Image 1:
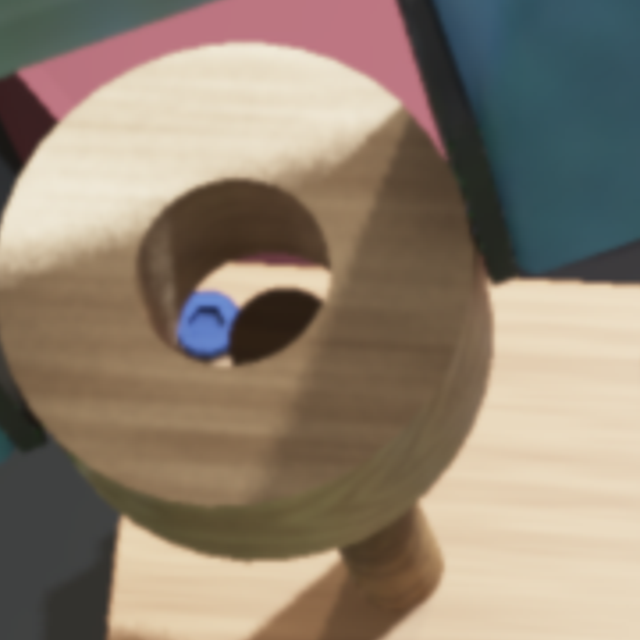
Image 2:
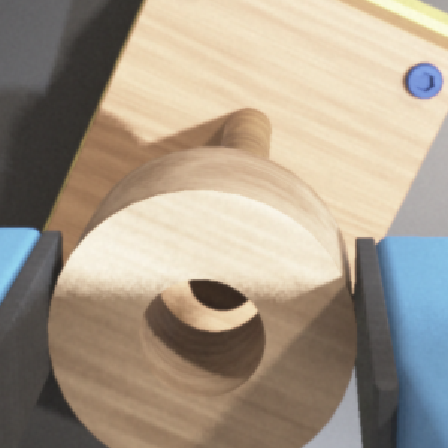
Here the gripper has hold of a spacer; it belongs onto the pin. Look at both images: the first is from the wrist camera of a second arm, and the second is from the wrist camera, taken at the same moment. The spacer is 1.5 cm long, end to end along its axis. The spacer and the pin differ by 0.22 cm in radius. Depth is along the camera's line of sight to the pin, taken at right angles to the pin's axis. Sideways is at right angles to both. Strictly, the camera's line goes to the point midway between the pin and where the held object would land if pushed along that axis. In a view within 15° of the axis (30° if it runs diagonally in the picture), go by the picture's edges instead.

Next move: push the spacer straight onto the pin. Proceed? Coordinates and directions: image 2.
Yes. It's lined up and straight, so push it straight on.

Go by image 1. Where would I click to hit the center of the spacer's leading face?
(268, 342)

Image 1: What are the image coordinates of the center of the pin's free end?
(283, 340)

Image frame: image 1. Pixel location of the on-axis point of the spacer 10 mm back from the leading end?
(244, 295)

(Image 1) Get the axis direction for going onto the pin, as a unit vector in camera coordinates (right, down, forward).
[0.09, 0.26, 0.96]

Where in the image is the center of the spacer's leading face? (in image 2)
(213, 278)

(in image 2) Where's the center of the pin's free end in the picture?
(222, 278)

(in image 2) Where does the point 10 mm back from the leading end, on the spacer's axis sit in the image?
(206, 317)

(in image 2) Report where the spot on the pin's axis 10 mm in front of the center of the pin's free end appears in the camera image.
(215, 318)

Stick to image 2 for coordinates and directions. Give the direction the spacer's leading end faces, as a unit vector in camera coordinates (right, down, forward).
[0.03, -0.21, 0.98]

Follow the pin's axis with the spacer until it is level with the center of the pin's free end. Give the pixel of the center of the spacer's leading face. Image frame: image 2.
(213, 277)

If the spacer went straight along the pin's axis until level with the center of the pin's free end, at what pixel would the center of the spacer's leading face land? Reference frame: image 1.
(269, 343)

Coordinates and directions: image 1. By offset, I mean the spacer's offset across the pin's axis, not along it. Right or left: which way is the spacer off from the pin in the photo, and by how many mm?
Left, 0.9 mm

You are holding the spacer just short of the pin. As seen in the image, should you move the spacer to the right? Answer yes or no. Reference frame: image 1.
Yes
